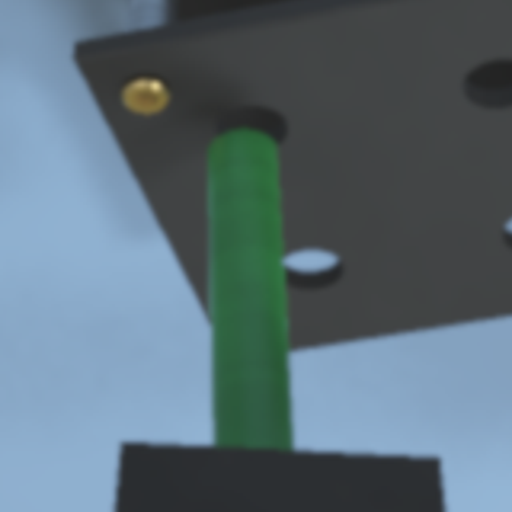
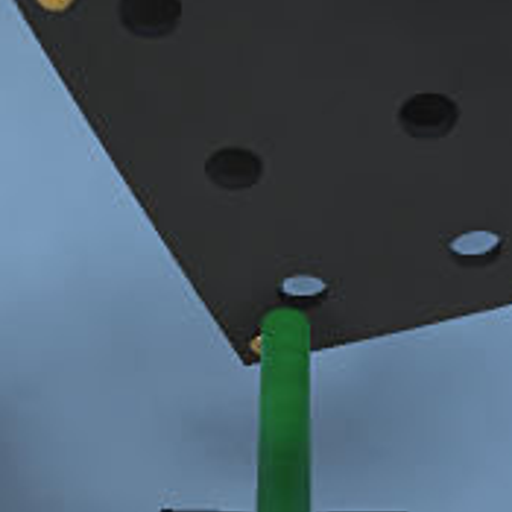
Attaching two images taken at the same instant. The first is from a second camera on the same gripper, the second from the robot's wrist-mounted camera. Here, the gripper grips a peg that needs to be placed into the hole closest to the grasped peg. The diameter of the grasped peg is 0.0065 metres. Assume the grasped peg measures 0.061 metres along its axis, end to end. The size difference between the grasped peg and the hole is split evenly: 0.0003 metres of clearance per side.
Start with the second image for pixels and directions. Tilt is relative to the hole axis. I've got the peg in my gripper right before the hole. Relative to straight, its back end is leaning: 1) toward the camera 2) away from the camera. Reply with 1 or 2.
1

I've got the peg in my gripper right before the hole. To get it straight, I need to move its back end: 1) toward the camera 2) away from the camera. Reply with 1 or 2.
2

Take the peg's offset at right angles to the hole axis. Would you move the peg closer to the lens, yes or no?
Yes
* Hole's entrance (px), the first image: [251, 129]
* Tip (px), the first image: [242, 144]
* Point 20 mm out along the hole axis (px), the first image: [251, 310]
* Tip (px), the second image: [285, 319]
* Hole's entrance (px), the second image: [302, 292]
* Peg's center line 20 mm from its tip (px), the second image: [284, 439]
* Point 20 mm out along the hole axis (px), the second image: [303, 413]
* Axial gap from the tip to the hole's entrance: 0.37 cm
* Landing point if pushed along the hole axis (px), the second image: [285, 298]
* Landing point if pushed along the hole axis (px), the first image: [242, 113]
